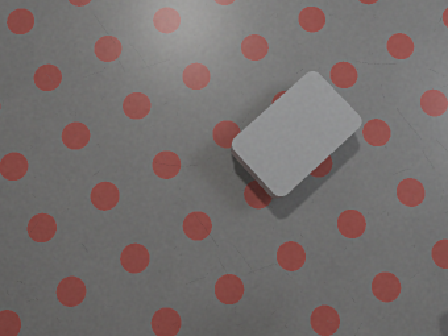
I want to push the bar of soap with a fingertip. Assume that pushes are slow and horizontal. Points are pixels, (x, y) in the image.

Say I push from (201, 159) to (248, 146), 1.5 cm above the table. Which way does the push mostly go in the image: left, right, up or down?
right

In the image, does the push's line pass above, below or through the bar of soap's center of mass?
Through it

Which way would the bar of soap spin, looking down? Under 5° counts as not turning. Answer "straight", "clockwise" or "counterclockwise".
straight
